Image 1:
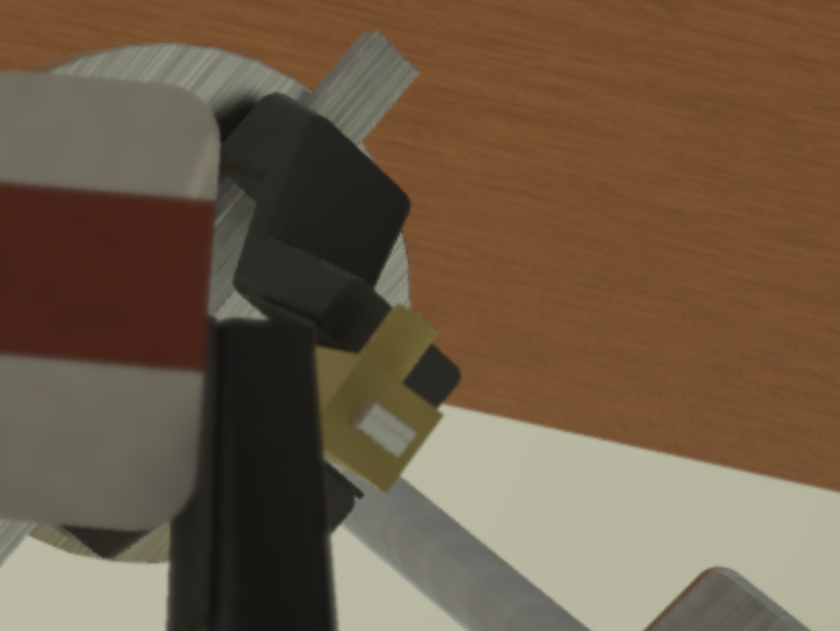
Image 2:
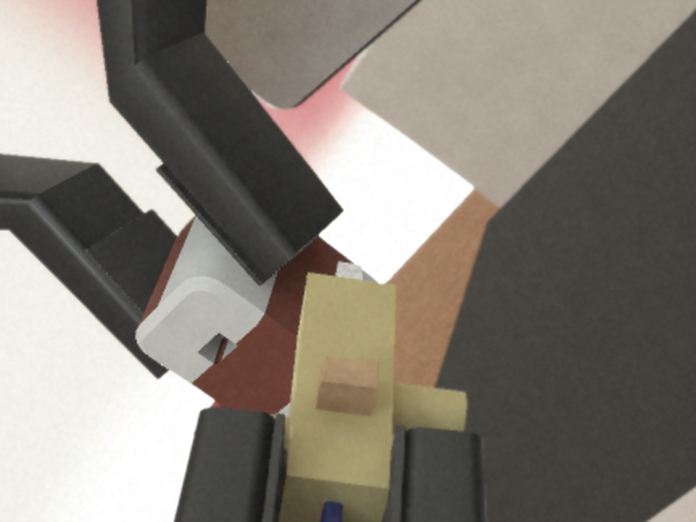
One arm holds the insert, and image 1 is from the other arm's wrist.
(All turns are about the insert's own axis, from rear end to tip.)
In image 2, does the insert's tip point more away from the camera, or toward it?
Away

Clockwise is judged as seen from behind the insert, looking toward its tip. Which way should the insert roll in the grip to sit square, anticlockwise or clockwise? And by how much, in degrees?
Anticlockwise, 4°

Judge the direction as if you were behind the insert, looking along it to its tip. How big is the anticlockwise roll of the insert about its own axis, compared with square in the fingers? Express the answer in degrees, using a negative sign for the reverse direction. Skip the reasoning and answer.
-4
